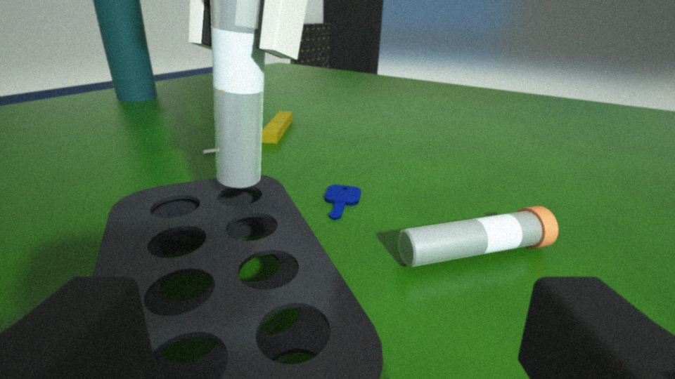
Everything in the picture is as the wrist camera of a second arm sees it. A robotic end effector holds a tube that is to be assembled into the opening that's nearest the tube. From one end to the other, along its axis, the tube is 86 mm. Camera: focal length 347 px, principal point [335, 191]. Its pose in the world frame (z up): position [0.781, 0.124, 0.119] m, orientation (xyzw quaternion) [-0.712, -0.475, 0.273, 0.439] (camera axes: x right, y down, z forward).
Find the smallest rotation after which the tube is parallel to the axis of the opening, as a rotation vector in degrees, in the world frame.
[5, -5, 0]

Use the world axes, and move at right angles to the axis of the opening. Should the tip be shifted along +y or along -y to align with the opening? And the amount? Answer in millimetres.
0.0 mm

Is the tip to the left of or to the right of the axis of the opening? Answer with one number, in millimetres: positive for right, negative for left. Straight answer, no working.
0.3

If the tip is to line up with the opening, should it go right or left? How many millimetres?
Left, 0.3 mm

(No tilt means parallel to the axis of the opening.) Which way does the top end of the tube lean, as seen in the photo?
Right

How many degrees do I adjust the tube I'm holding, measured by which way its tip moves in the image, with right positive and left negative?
5°

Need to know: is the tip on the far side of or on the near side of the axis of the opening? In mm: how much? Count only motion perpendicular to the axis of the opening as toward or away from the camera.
Near side, 2.8 mm

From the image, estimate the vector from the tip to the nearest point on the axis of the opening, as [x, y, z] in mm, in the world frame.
[-2.8, 0.0, 0.0]

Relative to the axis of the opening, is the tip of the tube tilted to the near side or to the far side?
Far side

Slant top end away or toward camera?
away

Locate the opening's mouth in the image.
[240, 195]

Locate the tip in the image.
[238, 178]

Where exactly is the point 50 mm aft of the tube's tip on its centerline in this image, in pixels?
[238, 67]

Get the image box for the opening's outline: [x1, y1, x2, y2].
[217, 185, 261, 206]

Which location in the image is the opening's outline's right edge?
[261, 192]

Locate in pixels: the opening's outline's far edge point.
[238, 185]

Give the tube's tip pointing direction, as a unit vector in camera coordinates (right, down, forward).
[-0.14, 0.85, 0.50]

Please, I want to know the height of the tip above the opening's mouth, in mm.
10.1 mm

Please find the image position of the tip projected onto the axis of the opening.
[237, 176]

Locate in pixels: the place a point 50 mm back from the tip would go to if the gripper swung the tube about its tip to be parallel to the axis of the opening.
[226, 64]

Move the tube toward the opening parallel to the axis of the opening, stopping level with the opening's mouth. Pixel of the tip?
[241, 197]
